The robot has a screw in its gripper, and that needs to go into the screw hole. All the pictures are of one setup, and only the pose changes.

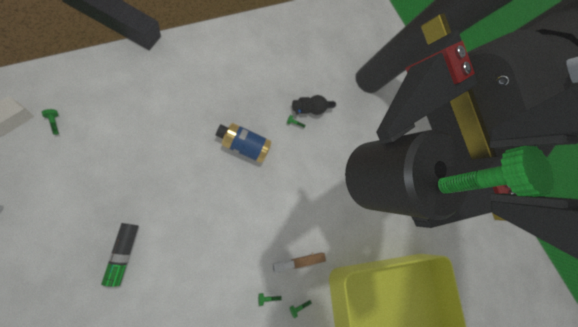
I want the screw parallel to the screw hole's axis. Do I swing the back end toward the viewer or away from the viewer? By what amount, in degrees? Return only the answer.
0°
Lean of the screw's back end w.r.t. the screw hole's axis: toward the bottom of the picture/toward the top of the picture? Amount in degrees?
10° up
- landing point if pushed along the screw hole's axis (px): (440, 185)

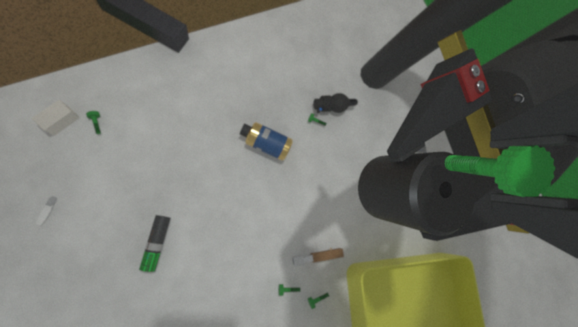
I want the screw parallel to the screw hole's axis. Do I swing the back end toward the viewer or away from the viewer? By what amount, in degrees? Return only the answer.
7° away
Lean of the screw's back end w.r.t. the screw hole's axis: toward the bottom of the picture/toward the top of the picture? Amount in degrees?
7° down
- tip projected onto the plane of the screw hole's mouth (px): (436, 163)

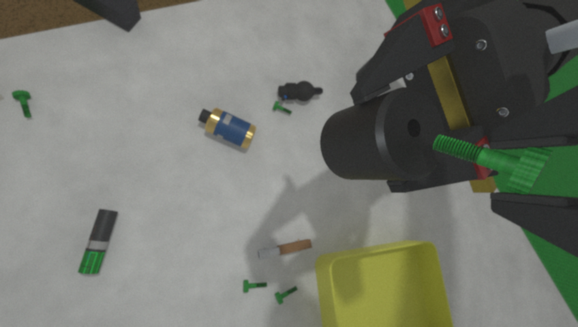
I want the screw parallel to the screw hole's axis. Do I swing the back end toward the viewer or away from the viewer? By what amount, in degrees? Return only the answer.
16° toward
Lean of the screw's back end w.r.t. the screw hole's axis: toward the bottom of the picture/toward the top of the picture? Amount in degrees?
27° down
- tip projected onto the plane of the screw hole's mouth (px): (426, 143)

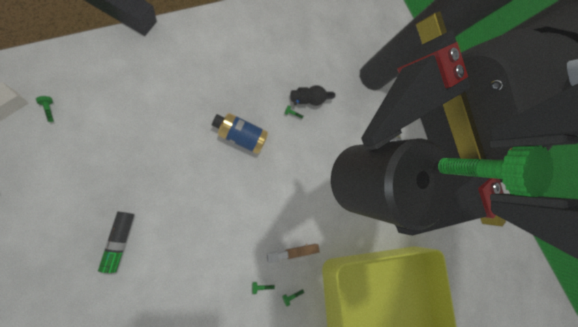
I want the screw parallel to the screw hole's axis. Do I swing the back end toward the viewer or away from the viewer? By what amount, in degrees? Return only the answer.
1° away
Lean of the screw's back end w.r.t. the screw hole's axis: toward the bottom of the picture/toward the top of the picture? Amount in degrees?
3° down
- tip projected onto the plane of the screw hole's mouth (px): (437, 165)

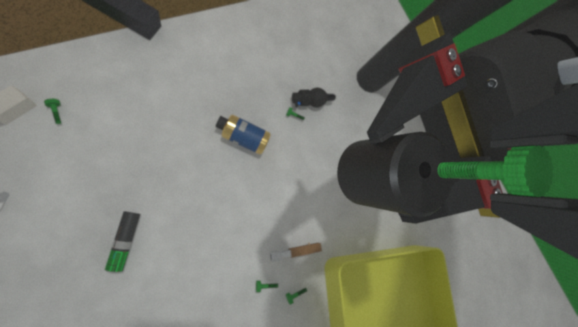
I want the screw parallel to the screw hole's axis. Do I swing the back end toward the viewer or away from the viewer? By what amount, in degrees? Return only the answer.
0°
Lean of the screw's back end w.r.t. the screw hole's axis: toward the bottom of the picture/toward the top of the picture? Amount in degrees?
0°
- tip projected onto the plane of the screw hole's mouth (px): (425, 170)

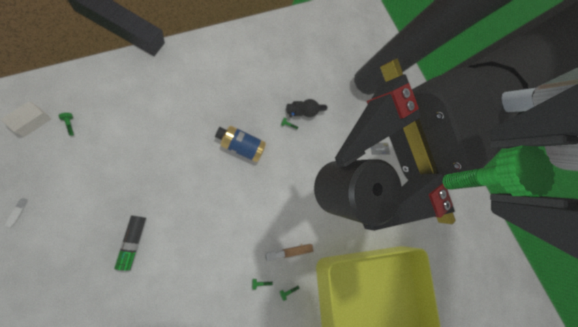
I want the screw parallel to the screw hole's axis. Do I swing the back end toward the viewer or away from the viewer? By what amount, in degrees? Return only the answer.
9° away
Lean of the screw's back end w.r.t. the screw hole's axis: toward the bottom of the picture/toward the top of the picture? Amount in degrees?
9° up
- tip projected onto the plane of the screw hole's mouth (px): (377, 178)

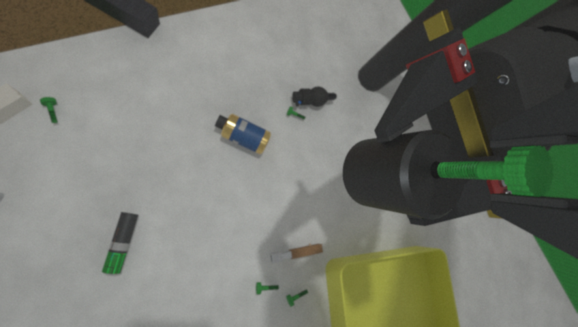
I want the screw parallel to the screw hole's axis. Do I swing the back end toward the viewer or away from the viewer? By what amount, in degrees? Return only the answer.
0°
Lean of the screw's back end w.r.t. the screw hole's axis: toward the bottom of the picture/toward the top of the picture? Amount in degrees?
0°
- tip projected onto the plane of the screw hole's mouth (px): (436, 169)

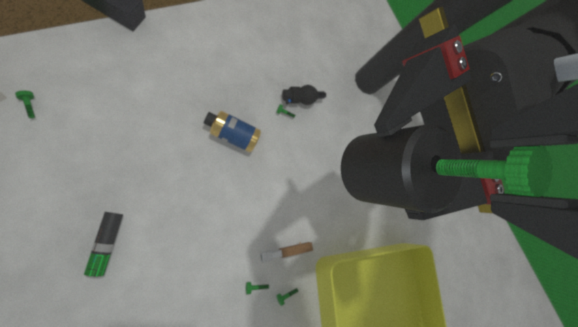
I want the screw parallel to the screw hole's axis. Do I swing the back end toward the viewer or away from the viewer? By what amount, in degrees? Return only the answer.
0°
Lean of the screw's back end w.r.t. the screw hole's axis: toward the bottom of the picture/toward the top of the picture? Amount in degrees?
2° down
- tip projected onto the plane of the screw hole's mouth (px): (434, 167)
